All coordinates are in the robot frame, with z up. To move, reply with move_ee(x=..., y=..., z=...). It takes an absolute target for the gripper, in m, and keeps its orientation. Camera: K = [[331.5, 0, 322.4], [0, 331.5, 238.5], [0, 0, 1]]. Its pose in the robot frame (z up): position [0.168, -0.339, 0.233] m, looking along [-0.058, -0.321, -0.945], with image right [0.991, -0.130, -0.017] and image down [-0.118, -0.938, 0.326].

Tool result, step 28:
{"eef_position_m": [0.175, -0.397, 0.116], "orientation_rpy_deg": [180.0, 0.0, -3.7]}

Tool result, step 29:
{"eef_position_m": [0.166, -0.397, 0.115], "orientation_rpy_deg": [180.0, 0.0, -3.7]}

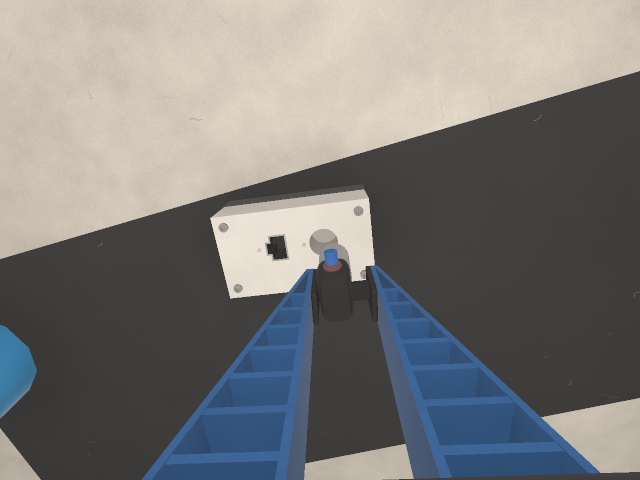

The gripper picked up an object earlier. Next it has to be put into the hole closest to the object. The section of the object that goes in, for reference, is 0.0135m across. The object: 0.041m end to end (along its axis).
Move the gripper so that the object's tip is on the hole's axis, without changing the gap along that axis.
move_ee(x=0.161, y=-0.395, z=0.115)

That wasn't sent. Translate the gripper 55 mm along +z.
move_ee(x=0.166, y=-0.397, z=0.170)

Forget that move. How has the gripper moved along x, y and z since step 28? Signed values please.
[-0.009, 0.000, -0.001]

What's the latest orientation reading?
[180.0, 0.0, -3.7]
